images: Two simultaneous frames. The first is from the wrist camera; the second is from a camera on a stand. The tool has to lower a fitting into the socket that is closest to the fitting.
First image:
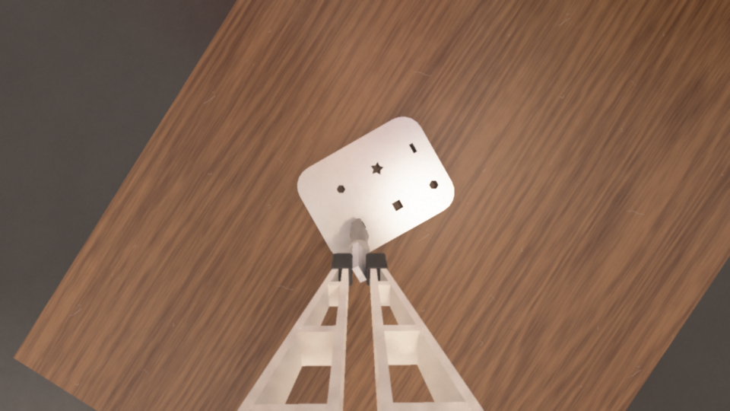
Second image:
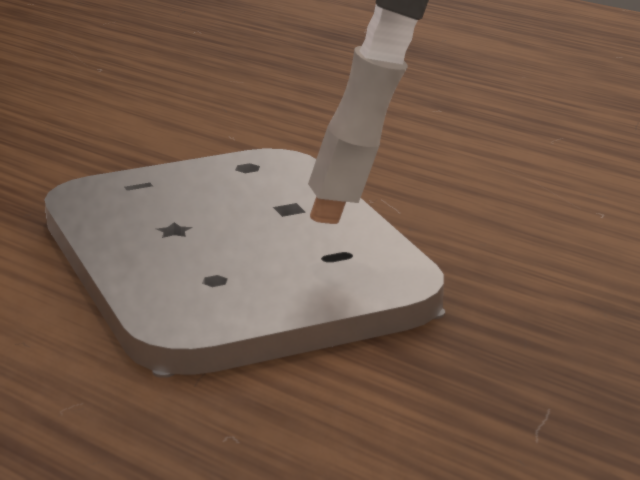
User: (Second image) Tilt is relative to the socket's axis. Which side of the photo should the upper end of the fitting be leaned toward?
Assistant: The left.

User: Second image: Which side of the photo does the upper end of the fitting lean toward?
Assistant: The right.

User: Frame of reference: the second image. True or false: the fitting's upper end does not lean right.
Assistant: false

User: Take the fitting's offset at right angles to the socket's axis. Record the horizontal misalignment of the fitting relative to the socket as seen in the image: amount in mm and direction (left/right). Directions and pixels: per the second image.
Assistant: 3 mm left

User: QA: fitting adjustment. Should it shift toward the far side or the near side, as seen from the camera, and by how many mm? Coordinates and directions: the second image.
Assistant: Far side, 1 mm

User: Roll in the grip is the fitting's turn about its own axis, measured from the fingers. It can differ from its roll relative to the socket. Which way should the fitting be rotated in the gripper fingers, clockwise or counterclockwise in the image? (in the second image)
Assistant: Clockwise
